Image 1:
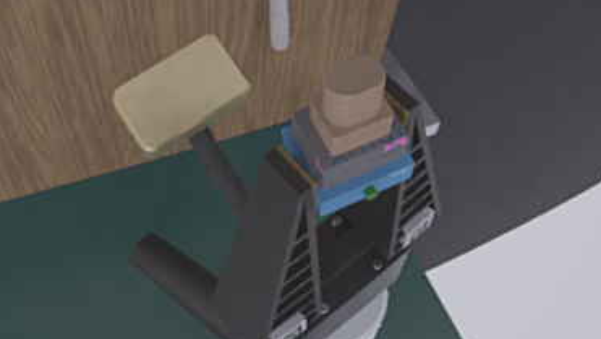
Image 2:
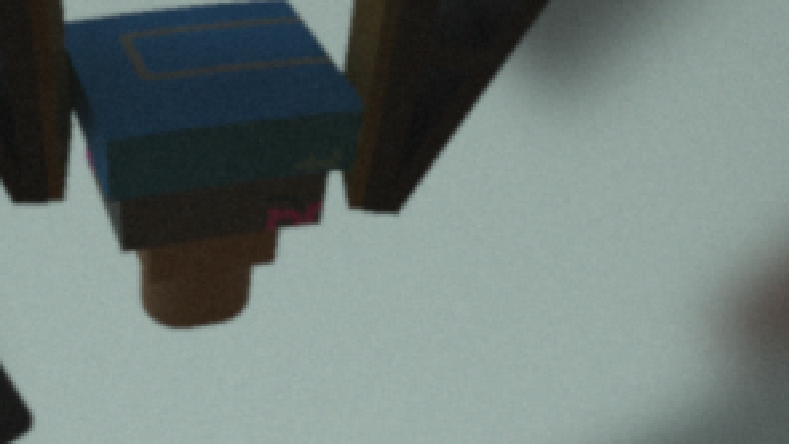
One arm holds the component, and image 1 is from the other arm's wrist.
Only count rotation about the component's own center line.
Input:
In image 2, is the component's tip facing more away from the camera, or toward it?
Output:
Away
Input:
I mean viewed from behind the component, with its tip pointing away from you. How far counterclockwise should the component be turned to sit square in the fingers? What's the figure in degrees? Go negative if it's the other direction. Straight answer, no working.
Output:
-15.5
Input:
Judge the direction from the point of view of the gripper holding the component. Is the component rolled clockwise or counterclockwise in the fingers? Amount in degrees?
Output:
Counterclockwise, 15.5 degrees
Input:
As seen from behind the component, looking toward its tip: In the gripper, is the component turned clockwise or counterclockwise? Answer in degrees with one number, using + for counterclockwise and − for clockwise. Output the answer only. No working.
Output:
15.5
